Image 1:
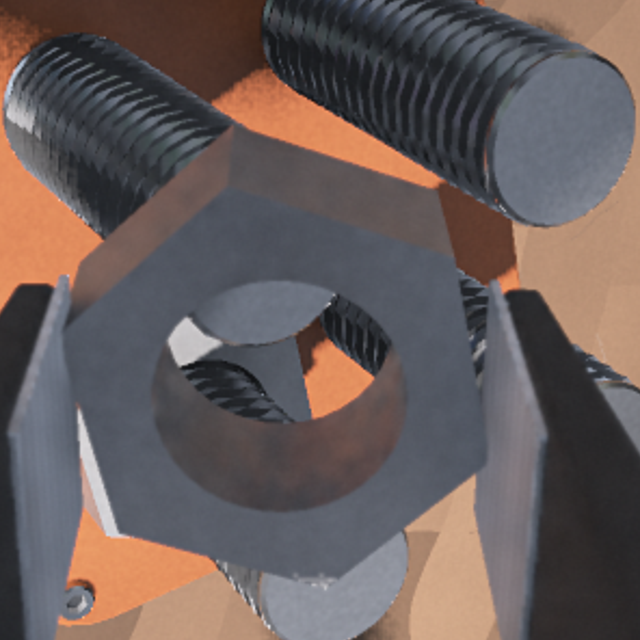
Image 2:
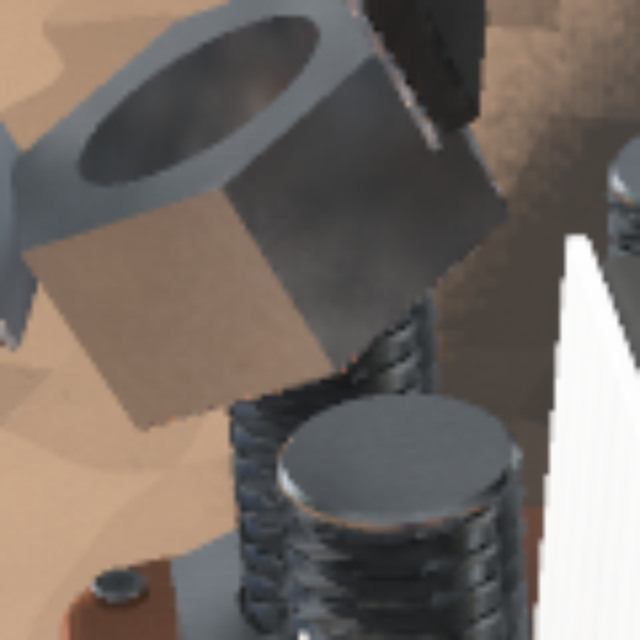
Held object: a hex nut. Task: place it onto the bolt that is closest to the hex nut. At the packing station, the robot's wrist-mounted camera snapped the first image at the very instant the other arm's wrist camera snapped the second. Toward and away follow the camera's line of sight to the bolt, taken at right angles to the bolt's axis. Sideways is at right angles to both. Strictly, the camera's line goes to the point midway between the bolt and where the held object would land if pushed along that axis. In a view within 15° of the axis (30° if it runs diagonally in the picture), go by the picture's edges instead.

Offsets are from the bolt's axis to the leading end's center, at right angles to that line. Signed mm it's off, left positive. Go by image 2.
5 mm
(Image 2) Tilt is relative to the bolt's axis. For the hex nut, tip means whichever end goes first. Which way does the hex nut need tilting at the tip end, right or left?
Left
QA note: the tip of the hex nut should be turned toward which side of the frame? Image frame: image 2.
Left
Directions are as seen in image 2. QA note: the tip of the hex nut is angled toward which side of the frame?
Right
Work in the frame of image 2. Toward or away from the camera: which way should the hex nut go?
Toward the camera
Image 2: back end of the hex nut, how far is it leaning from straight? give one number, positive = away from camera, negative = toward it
+3°
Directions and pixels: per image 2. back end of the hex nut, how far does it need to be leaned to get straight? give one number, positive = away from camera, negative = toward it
-3°
